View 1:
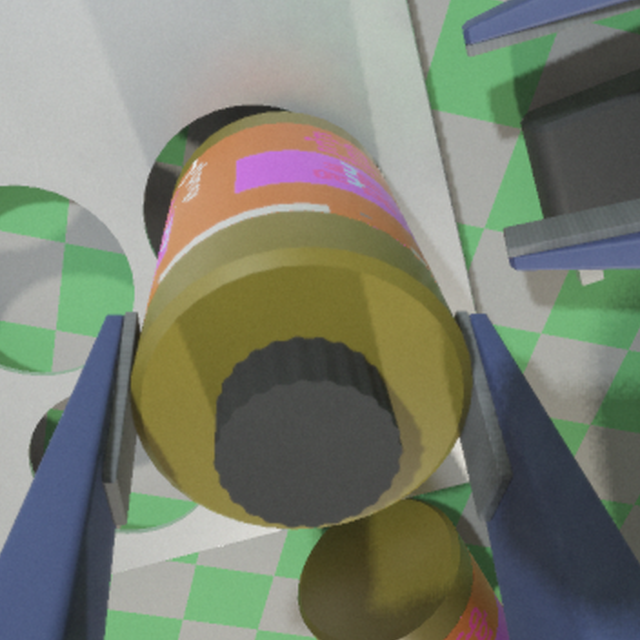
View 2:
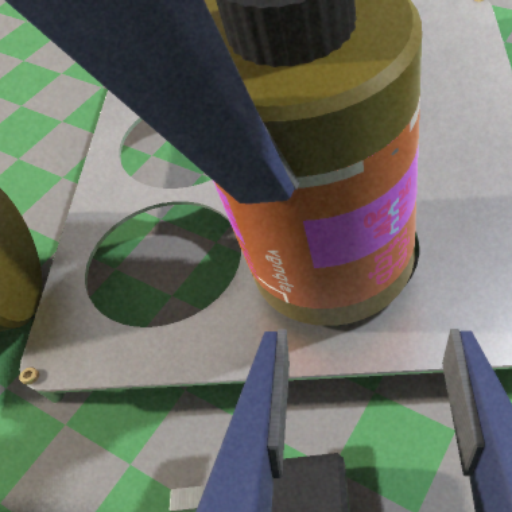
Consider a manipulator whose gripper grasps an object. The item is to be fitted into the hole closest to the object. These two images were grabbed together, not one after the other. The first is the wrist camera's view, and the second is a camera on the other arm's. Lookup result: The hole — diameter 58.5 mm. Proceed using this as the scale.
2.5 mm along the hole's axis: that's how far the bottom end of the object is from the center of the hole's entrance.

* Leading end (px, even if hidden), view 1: [280, 218]
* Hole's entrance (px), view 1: [253, 215]
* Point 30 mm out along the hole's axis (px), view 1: [253, 261]
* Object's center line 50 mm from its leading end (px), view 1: [291, 311]
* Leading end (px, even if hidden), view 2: [333, 259]
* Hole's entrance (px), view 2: [339, 248]
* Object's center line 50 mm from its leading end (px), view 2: [313, 148]
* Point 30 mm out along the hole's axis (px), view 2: [332, 188]
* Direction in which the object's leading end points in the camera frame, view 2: [0.09, 0.51, 0.86]
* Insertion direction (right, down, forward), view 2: [0.06, 0.51, 0.86]
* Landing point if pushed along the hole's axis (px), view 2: [333, 263]
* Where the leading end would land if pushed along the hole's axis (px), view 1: [279, 215]
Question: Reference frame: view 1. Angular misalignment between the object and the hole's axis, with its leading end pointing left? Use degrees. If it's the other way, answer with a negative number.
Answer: 1
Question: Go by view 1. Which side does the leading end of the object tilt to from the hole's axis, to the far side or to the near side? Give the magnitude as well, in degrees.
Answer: Near side, 1°
